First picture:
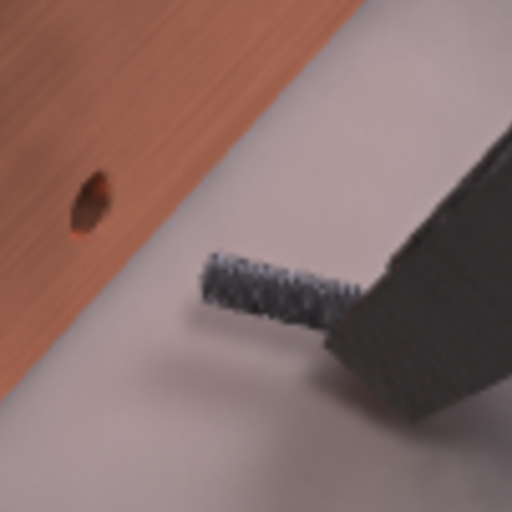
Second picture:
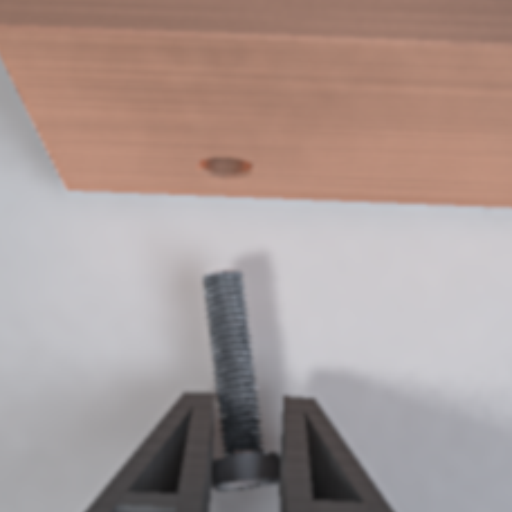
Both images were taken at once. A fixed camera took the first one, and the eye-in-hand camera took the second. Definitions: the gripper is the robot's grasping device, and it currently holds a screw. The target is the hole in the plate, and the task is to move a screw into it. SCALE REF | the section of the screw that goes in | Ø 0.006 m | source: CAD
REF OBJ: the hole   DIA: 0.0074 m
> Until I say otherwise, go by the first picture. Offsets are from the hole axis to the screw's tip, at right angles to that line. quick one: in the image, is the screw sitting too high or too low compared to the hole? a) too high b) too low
b
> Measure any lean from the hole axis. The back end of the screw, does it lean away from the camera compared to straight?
Yes
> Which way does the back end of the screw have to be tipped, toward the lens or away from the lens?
Toward the lens
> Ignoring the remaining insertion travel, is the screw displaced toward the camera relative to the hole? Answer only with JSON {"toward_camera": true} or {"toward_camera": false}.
{"toward_camera": false}
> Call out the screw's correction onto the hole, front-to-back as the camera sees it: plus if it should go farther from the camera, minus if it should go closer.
-3.5 mm
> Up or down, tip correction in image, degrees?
Up 7°
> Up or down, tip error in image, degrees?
Down 7°
